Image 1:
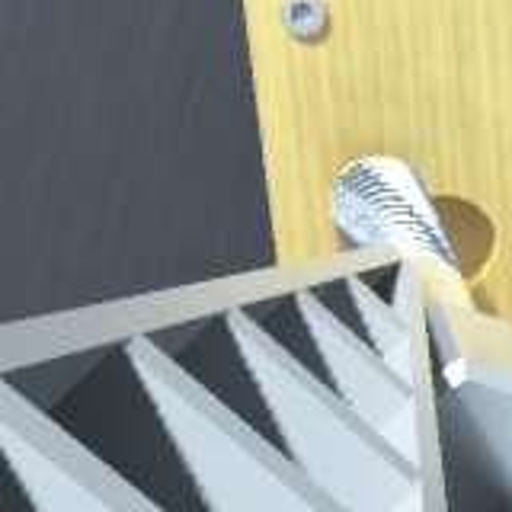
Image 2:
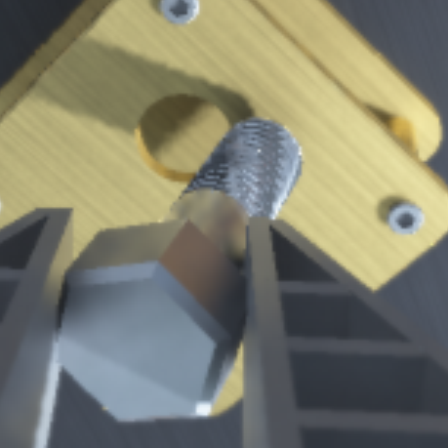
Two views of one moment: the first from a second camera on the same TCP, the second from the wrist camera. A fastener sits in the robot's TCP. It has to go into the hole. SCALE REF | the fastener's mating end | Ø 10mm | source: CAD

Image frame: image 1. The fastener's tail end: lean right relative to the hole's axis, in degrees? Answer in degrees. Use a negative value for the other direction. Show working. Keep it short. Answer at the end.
Tip at (376, 198)
30 mm back along its center line: (435, 365)
If it were straight, that would be at (382, 320)
The difference has a component of 47.1 px right
At about 12.12 px/mm, that's 47.1 / 12.12 = 3.9 mm
Its tail end leans asin(3.9 / 30) = 7° that way, so its tip points left
So: 7
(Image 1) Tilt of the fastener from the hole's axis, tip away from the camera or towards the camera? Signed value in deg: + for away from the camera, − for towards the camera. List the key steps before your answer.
Tip at (376, 198)
30 mm back along its center line: (435, 365)
If it were straight, that would be at (382, 320)
The difference has a component of 54.3 px away from the camera
At about 10.98 px/mm, that's 54.3 / 10.98 = 4.9 mm
Its tail end leans asin(4.9 / 30) = 9° that way, so its tip points towards the camera
So: -9
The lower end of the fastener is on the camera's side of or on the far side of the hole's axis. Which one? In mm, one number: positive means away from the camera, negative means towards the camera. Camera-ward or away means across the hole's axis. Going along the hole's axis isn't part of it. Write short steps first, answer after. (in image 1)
Image 1: tip at (376, 198), hole at (442, 247)
Image 2: tip at (262, 155), hole at (184, 139)
Let g be the gap along the axis, d the offset away from image 1's camera, and s the offset to the right in image 1
s ≈ -6.2 mm
In image 1 it looks -5.8 mm out along the axis: 0.36 g + 0.93 d + 0.05 s = -5.8
In image 2 it looks -0.5 mm out along the axis: 0.42 g - 0.43 d + 0.8 s = -0.5
Solving: g = 3.3 mm, d = -7.2 mm
So: -7.2
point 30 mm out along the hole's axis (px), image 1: (462, 372)
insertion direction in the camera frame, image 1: [-0.10, -0.45, 0.89]
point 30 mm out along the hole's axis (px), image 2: (151, 266)
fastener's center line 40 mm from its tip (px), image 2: (145, 332)
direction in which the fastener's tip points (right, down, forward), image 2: [0.29, -0.47, 0.83]
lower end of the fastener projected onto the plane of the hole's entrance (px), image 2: (264, 144)
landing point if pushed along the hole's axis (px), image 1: (376, 188)
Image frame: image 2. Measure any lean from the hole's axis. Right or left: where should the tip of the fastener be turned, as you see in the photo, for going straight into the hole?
left
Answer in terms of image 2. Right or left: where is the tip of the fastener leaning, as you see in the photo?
right
